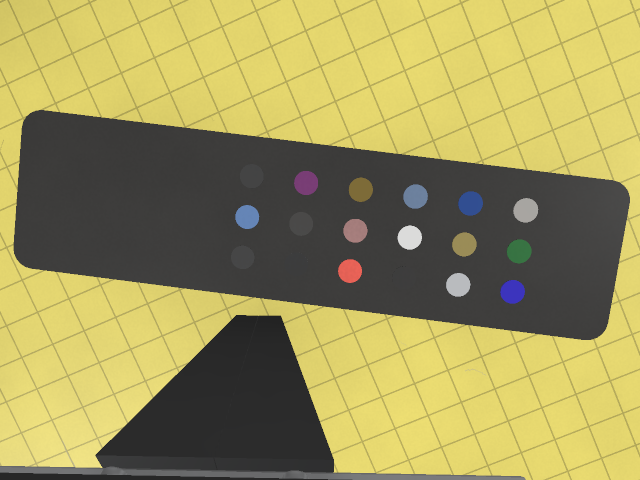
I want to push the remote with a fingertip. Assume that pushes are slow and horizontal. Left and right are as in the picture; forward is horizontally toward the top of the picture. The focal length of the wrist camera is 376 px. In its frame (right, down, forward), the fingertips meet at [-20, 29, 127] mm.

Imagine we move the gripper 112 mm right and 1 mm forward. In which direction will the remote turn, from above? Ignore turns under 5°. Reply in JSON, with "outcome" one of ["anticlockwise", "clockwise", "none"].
{"outcome": "none"}

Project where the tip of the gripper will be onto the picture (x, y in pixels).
[594, 324]
